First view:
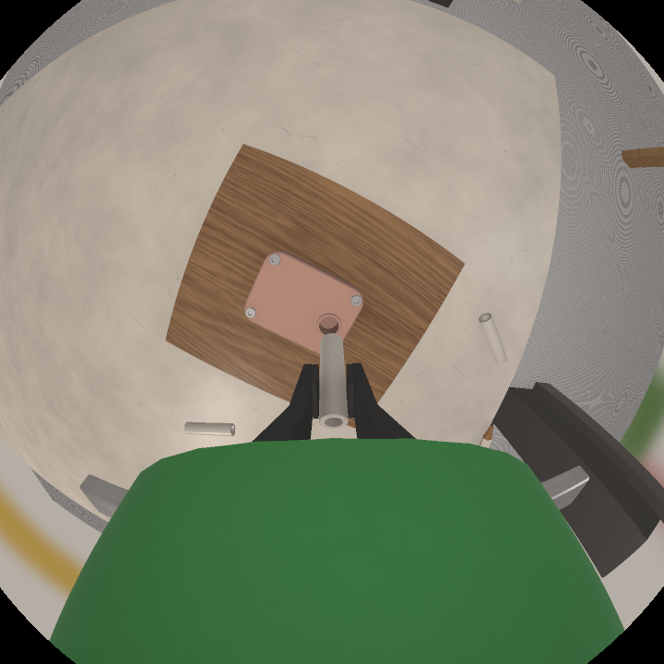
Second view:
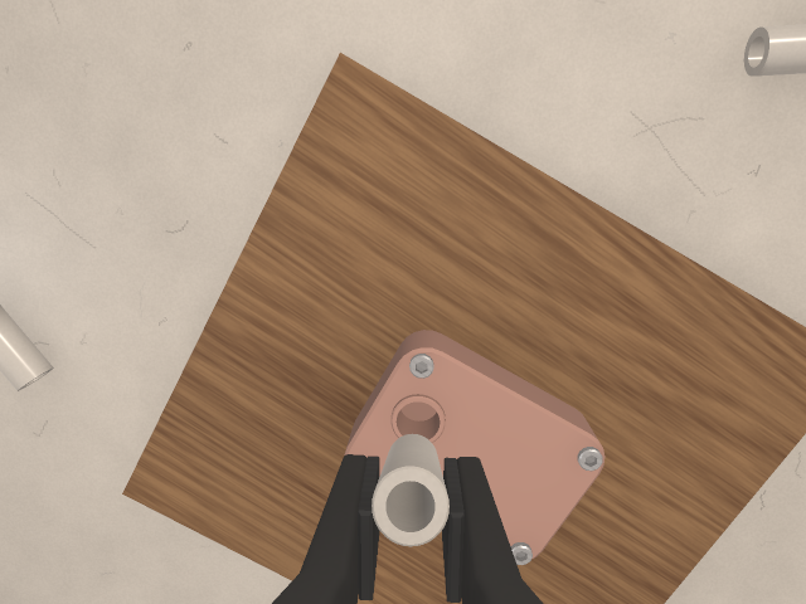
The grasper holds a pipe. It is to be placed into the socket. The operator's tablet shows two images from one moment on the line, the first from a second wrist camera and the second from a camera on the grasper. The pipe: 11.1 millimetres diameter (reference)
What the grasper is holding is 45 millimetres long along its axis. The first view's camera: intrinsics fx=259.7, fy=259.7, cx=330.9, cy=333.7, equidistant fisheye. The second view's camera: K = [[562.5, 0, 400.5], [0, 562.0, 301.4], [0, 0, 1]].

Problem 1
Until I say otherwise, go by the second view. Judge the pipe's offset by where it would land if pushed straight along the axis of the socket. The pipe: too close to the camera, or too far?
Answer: Too close
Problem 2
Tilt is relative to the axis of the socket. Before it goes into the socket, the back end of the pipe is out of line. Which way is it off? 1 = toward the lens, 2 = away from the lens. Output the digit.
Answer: 1
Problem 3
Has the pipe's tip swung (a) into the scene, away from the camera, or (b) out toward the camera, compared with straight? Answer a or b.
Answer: a
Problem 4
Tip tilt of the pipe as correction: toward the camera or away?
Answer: As correction, the tip should be tilted 21° toward the camera.
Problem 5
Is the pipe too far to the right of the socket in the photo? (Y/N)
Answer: N
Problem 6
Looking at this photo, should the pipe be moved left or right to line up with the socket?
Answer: It should be moved right.
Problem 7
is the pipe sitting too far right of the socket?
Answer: no
